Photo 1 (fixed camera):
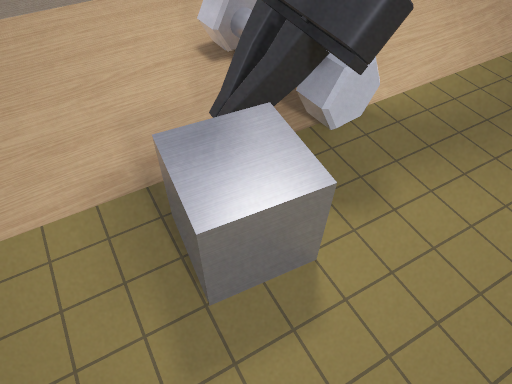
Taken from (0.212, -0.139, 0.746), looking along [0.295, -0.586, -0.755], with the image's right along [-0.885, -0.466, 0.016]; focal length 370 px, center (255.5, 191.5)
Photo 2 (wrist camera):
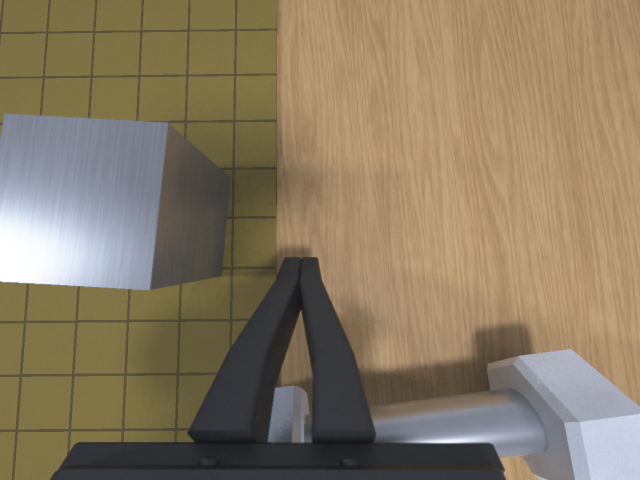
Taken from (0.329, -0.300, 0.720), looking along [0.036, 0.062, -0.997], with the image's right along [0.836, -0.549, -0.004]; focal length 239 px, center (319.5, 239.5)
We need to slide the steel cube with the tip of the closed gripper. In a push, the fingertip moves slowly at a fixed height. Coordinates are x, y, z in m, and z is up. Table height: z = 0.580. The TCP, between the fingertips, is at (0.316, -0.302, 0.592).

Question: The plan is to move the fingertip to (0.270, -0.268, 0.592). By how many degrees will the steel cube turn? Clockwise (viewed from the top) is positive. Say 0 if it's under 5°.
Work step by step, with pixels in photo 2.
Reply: The push goes from (301, 274) to (195, 268).
In photo 2, it goes mostly left.
The center of mass is at (139, 214). Projected to the push's height, it's at (163, 220).
The push's line passes below the center of mass.
Pushing left, below the center of mass, turns it clockwise.
Answer: 21
